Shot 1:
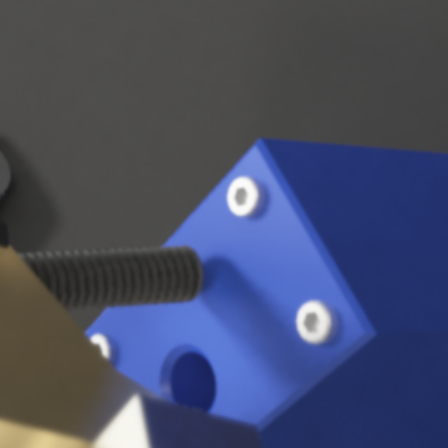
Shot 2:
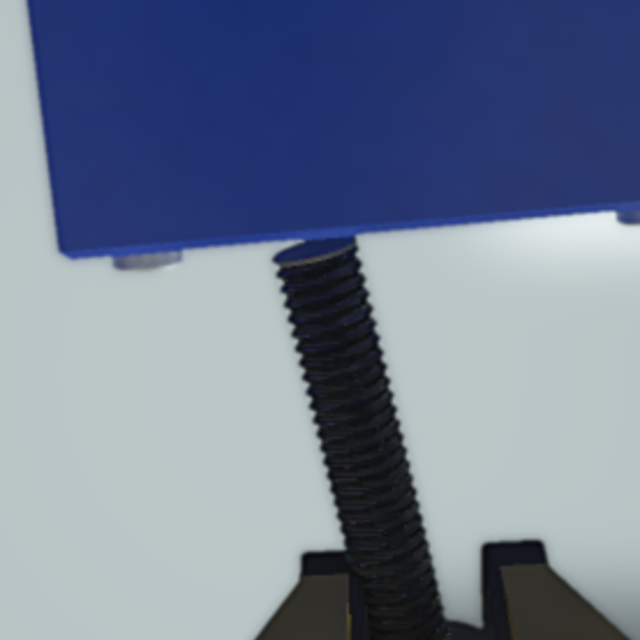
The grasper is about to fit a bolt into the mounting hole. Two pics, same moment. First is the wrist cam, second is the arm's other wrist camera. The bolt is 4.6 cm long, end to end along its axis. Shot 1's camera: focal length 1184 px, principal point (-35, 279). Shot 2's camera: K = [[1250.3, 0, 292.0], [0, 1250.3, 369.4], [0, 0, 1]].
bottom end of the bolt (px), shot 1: (188, 273)
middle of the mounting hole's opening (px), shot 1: (187, 385)
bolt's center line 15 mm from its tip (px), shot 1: (91, 279)
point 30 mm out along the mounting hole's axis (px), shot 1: (10, 397)
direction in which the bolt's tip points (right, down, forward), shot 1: [0.92, -0.05, 0.40]
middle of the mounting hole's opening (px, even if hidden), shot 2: (470, 208)
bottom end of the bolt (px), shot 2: (313, 246)
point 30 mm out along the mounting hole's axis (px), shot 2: (490, 572)
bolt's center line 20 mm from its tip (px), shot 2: (365, 458)
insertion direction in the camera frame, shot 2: [-0.08, -0.97, -0.22]
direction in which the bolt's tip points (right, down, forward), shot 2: [-0.24, -0.93, -0.27]
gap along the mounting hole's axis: 3.1 mm
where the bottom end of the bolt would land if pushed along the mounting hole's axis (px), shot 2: (310, 210)
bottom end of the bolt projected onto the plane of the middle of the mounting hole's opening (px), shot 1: (204, 273)
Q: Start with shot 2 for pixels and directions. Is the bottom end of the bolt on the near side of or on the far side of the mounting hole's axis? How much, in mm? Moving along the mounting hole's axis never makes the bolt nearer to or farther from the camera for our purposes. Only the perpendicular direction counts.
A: far side, 9.3 mm
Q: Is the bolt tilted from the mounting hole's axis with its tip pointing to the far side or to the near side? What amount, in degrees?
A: near side, 4°
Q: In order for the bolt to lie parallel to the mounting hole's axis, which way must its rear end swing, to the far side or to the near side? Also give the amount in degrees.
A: near side, 4°
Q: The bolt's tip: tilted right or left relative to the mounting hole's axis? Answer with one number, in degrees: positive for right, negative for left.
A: -9
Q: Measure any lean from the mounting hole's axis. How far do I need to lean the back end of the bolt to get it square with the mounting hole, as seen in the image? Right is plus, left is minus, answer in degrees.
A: -9°
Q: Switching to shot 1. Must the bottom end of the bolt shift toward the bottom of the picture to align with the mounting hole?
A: yes
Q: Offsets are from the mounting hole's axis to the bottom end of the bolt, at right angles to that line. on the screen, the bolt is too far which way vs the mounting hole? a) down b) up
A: b
